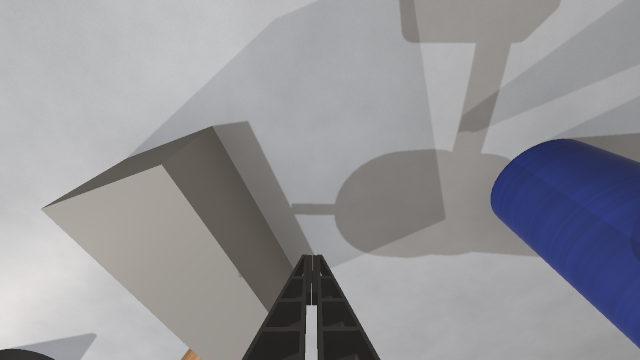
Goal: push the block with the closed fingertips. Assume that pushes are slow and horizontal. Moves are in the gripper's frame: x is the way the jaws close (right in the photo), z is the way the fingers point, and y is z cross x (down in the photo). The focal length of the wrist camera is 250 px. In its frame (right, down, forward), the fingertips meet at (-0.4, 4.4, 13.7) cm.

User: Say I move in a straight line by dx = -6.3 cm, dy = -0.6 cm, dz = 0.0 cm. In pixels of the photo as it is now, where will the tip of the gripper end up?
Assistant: (192, 252)

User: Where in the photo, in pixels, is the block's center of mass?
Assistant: (212, 256)

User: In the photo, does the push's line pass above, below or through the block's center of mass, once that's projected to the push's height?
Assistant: Above it

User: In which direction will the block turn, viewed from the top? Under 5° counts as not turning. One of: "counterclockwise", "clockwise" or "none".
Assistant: counterclockwise
